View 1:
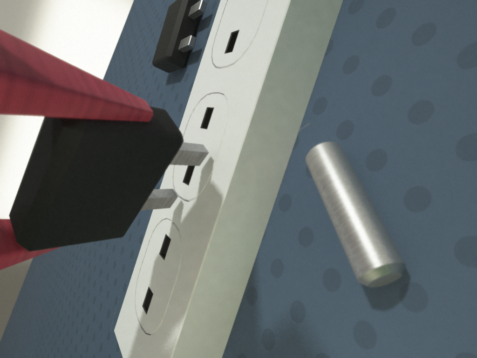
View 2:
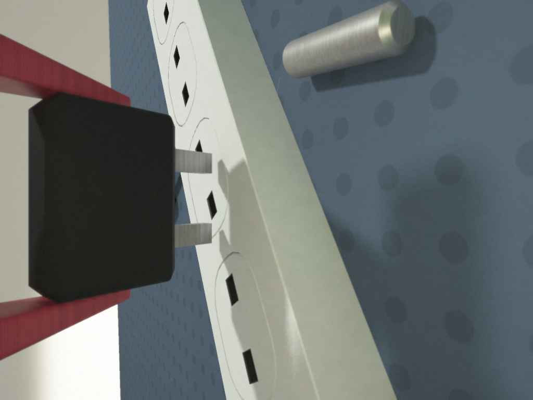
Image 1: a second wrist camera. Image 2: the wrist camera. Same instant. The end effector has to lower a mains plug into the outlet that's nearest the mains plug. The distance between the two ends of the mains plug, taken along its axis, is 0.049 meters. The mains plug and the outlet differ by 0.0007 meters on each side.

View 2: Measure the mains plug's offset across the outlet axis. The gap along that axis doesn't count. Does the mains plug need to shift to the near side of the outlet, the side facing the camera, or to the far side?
far

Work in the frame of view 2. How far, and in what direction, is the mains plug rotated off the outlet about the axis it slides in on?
32 degrees clockwise

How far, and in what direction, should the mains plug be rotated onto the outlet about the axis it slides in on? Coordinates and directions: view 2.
32 degrees counterclockwise

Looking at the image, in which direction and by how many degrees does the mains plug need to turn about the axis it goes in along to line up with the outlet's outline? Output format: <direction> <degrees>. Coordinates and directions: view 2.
counterclockwise 32

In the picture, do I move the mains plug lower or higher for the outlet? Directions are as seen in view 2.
Move it higher in the picture.

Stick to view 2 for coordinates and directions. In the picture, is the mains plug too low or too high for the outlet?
It's too low in the picture.

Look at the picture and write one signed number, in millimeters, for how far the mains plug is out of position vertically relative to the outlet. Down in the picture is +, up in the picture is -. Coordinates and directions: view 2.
+7 mm

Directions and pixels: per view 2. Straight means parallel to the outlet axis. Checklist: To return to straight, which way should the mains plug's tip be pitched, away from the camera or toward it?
The tip should be pitched 21° toward the camera.

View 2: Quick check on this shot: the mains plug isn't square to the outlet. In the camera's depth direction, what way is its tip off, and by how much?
Away from the camera, 21°

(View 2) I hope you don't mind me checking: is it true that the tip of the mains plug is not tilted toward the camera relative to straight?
Yes

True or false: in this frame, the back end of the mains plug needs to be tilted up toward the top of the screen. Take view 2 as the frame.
False
